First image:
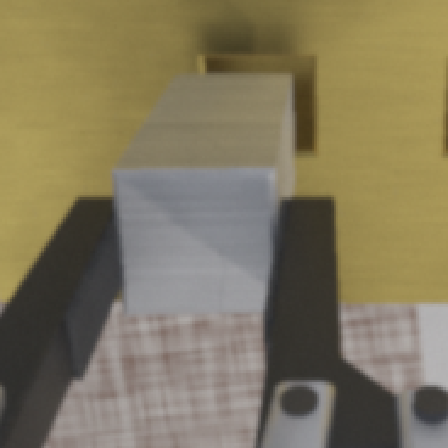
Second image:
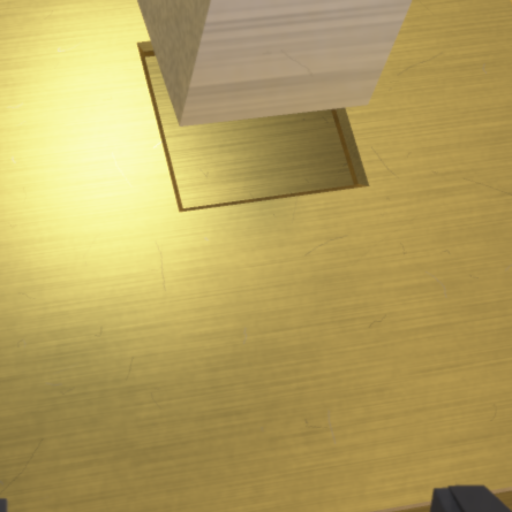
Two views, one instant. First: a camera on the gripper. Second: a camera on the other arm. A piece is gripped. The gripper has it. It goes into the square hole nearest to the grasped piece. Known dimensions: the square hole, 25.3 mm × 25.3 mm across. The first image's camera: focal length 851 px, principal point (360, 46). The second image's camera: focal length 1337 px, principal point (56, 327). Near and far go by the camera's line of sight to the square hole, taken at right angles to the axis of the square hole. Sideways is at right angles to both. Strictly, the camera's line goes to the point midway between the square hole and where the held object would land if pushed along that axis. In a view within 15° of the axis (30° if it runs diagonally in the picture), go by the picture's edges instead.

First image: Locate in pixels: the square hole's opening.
(259, 107)
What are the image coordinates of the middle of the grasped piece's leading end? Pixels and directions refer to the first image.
(236, 127)
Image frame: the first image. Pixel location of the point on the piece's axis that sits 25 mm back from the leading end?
(222, 170)
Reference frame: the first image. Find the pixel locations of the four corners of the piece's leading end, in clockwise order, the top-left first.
(180, 77), (287, 76), (290, 176), (186, 177)
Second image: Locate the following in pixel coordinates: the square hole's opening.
(251, 113)
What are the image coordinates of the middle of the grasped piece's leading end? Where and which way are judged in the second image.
(245, 47)
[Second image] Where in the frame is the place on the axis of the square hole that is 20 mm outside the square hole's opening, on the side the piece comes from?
(286, 31)
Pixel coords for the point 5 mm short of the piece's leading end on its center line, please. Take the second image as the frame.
(253, 20)
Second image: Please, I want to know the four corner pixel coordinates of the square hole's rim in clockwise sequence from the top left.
(144, 47), (313, 27), (360, 180), (184, 204)
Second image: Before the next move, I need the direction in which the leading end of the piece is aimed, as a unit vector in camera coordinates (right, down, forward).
[-0.08, 0.52, 0.85]
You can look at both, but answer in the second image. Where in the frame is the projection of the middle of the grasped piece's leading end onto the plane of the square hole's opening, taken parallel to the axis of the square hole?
(223, 102)
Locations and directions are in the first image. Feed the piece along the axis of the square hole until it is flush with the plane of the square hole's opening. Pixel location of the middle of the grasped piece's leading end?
(244, 99)
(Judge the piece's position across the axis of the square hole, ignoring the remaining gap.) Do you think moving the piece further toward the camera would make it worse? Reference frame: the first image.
Yes
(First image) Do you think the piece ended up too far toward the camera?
Yes
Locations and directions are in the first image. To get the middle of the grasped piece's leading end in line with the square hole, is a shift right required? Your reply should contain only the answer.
yes
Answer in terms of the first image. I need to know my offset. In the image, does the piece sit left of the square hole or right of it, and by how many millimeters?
Left of it, 3.9 mm
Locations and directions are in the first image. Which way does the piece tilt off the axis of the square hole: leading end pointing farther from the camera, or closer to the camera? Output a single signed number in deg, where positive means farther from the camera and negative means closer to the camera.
10
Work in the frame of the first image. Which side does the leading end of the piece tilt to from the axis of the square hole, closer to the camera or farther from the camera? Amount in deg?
10° farther
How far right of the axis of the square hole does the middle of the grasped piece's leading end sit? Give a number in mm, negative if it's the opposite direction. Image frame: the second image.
-4.1
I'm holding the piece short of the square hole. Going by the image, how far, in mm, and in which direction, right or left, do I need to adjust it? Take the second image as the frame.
4.1 mm, right
